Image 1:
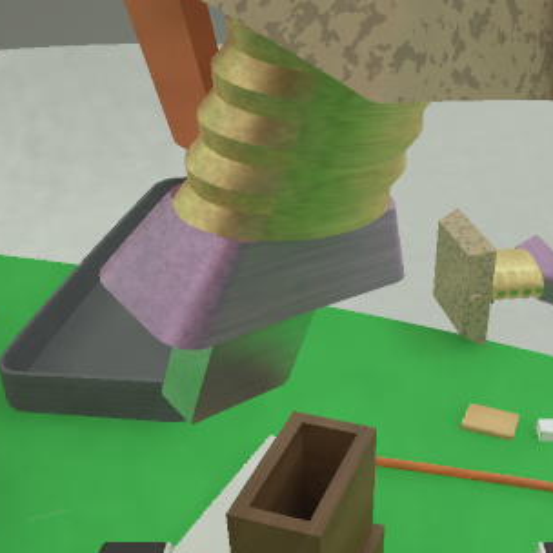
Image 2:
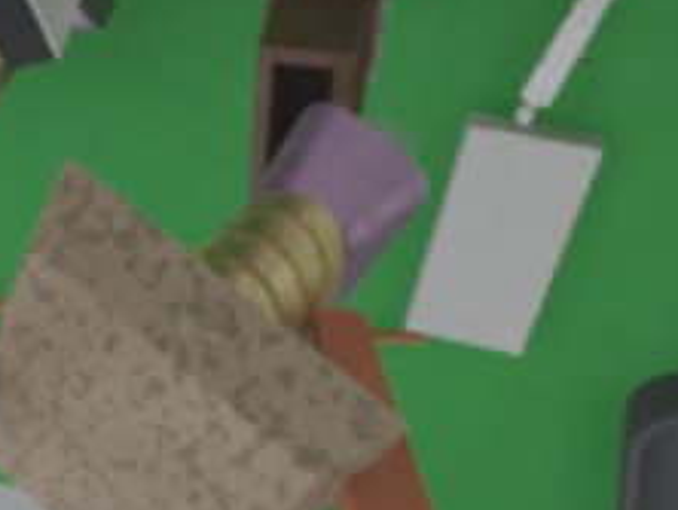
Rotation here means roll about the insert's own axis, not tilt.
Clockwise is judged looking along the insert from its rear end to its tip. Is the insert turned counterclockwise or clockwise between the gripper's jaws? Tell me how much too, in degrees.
Clockwise, 23.8°
